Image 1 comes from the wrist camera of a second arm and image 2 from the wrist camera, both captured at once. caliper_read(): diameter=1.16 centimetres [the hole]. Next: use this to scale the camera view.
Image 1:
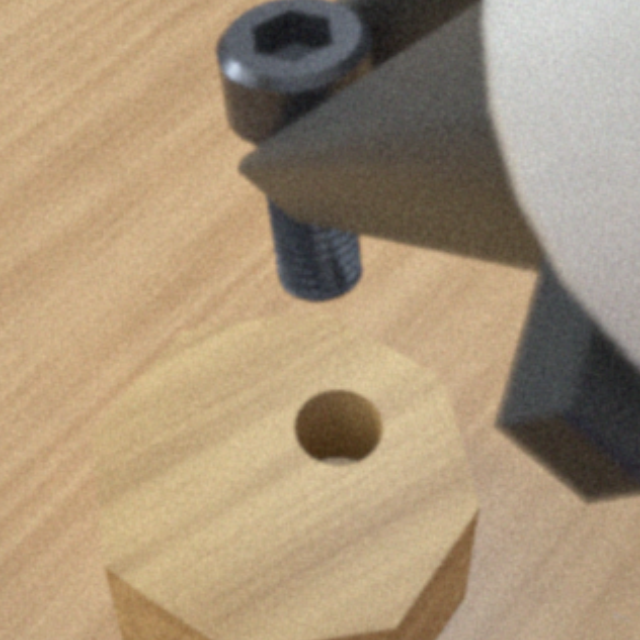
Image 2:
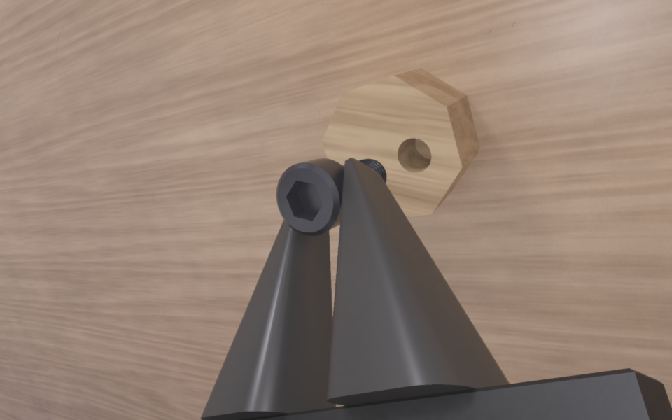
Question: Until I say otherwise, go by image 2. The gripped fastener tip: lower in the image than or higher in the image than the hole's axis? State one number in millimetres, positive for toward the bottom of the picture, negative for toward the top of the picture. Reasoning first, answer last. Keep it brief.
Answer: Tip at (370, 176), hole at (414, 155)
Gap along the axis ≈ 31.1 mm
Pushed straight in, it lands at (410, 148)
Its miss has a component of 6.3 px toward the top of the picture
Scale that way ≈ 2.99 px/mm
Offset = 6.3 / 2.99 = 2.1 mm
=> -2.1

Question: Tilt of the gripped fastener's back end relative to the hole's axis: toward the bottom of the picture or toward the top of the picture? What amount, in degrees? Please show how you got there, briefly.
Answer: Tip at (370, 176)
30 mm back along its center line: (313, 197)
If it were straight, that would be at (312, 216)
The difference has a component of 18.6 px toward the top of the picture
At about 4.31 px/mm, that's 18.6 / 4.31 = 4.3 mm
Its back end leans asin(4.3 / 30) = 8° that way, so its tip points toward the bottom of the picture
=> Up, 8 degrees

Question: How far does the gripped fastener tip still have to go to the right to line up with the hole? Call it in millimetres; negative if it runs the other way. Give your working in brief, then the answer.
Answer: Tip at (370, 176), hole at (414, 155)
Gap along the axis ≈ 31.1 mm
Pushed straight in, it lands at (410, 148)
Its miss has a component of 3.9 px to the left
Scale that way ≈ 2.96 px/mm
Offset = 3.9 / 2.96 = 1.3 mm
=> 1.3

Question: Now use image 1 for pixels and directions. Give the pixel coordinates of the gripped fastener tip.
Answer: (320, 273)

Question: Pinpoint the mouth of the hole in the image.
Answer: (338, 427)

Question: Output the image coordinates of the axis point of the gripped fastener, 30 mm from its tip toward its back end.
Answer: (295, 63)

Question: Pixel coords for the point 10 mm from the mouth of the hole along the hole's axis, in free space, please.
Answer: (339, 384)

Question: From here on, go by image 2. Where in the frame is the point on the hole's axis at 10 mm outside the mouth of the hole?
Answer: (403, 163)

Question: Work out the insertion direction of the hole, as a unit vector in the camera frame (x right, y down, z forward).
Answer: [0.48, -0.35, 0.80]

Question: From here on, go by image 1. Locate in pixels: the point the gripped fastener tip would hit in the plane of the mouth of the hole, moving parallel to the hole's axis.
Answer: (320, 420)

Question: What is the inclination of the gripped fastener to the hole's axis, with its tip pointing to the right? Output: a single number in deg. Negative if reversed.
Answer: 5

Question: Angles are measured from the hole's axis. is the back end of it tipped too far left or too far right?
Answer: left
